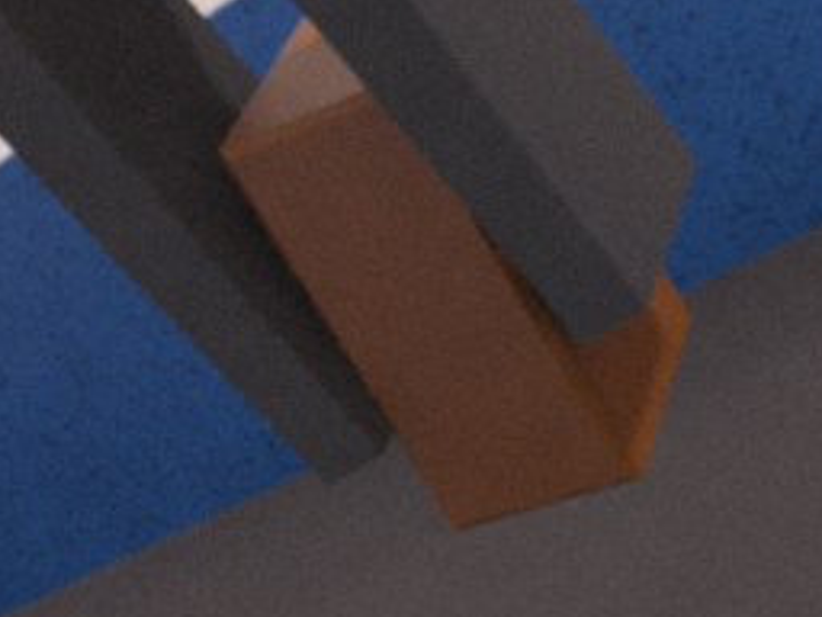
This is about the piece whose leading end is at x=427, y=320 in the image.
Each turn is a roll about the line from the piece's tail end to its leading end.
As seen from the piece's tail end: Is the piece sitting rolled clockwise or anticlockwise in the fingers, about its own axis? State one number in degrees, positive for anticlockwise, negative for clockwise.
11

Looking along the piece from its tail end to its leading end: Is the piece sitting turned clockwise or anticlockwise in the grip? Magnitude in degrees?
11° anticlockwise
